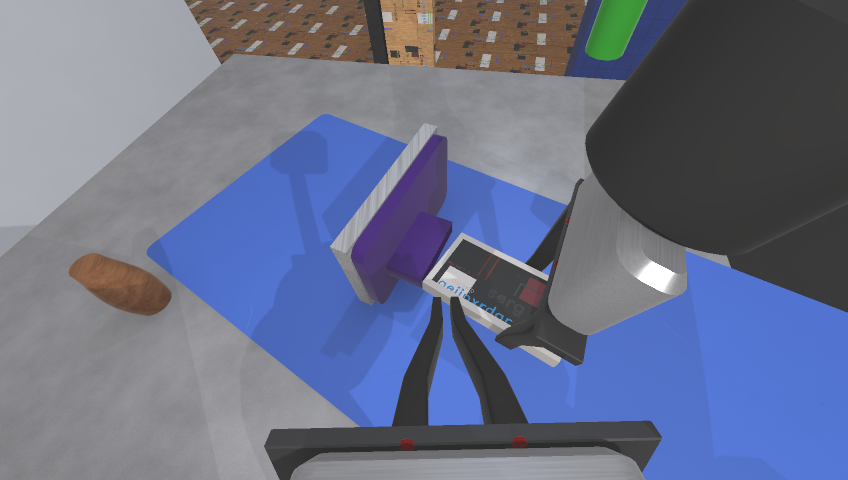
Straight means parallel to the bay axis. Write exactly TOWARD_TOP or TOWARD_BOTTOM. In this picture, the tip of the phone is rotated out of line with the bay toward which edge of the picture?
TOWARD_TOP

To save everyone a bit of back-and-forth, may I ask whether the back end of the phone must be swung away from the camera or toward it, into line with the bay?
Away

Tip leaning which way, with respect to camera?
Away from the camera.

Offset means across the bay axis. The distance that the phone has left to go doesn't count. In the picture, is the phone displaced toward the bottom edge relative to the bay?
Yes

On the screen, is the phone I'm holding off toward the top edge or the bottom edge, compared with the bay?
bottom

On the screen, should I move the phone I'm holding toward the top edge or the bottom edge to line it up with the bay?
top
